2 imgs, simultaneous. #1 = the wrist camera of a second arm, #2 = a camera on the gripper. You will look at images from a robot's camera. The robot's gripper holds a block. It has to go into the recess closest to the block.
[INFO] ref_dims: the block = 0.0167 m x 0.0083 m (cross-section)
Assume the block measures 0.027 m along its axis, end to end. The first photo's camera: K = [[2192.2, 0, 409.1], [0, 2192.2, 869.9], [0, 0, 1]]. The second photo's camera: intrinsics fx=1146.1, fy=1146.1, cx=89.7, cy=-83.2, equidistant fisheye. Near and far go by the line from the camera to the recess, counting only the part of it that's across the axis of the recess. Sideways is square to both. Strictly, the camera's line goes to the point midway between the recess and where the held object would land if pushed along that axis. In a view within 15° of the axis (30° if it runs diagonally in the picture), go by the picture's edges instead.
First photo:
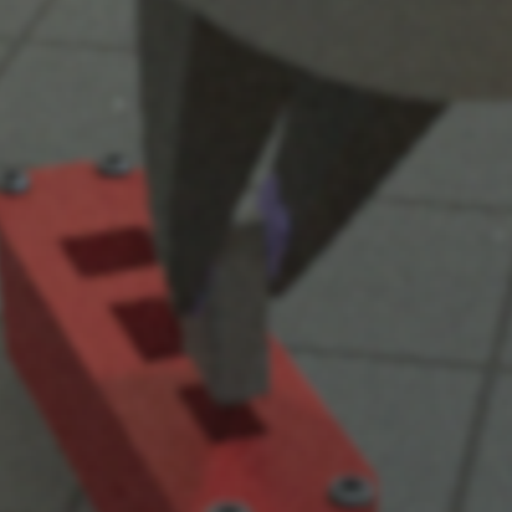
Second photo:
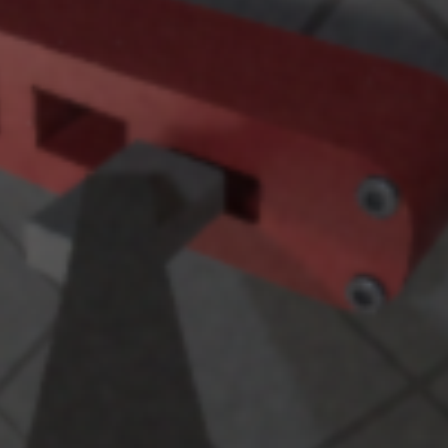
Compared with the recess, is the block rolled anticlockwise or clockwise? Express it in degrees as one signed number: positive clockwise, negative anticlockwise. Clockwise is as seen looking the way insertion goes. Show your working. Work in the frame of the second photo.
Across its leading end, its midline runs from (137, 158) to (222, 192)
Matched to the recess, that would run from (137, 159) to (222, 191)
So it's rolled about 1° clockwise
=> 1
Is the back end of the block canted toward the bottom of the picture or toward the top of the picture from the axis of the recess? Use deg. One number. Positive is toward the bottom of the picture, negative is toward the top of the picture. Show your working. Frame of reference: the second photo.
Leading end at (179, 175)
10 mm back along its center line: (141, 206)
If it were straight, that would be at (141, 206)
The difference has a component of 0.0 px toward the top of the picture
At about 6.74 px/mm, that's 0.0 / 6.74 = 0.0 mm
Its back end leans asin(0.0 / 10) = 0° that way
=> 0
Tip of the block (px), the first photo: (227, 373)
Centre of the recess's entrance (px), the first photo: (221, 410)
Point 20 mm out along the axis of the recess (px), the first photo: (215, 284)
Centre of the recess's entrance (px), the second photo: (212, 185)
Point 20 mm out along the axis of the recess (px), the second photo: (136, 251)
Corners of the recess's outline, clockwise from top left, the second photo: (165, 143), (262, 178), (259, 227), (165, 191)
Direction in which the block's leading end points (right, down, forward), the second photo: [0.61, -0.31, 0.73]
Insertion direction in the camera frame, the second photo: [0.61, -0.31, 0.73]
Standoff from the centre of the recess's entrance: 3.5 mm
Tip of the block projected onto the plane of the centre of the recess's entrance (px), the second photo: (191, 164)
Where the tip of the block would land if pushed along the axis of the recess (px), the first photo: (228, 394)
